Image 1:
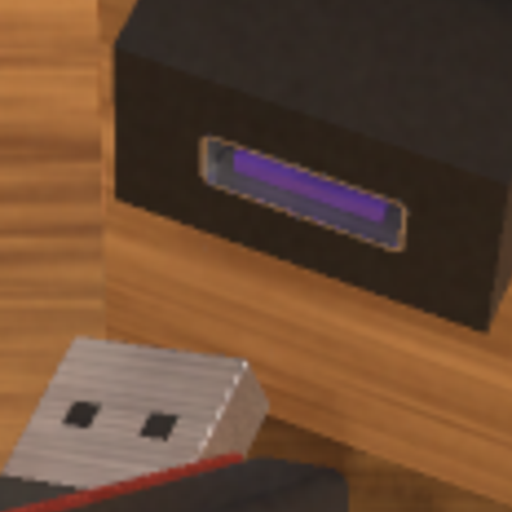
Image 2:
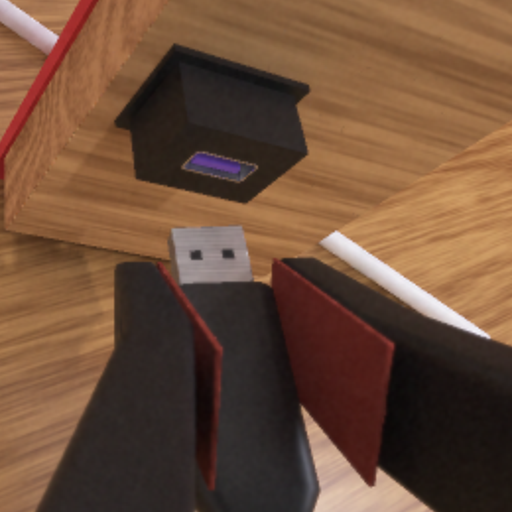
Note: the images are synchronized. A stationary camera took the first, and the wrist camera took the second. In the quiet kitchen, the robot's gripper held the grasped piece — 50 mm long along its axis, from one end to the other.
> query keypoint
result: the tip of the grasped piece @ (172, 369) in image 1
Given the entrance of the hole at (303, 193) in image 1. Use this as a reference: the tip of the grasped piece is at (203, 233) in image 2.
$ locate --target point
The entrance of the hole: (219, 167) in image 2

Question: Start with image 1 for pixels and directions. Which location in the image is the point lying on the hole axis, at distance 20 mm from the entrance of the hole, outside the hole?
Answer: (170, 466)

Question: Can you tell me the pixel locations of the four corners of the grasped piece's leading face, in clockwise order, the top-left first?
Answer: (74, 333), (248, 357), (273, 405), (100, 380)

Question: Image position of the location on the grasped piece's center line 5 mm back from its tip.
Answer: (138, 435)

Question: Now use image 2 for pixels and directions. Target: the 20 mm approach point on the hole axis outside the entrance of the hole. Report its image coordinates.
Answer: (237, 267)

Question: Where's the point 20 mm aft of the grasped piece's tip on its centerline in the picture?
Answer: (223, 339)

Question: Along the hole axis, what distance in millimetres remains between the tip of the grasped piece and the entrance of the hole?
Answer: 12 mm

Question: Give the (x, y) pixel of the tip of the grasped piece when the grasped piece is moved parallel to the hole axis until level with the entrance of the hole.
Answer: (194, 173)

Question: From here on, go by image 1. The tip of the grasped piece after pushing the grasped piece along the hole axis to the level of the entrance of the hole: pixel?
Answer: (253, 205)

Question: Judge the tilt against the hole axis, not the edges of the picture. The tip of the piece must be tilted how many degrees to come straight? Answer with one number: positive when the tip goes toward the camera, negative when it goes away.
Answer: +3°

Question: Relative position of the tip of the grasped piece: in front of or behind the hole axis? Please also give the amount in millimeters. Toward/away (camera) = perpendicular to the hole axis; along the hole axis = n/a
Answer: 4 mm behind

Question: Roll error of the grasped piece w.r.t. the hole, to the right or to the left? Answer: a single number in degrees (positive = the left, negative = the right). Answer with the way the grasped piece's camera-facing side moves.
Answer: 23

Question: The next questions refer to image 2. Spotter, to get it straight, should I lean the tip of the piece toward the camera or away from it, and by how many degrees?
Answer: Toward the camera, 3°
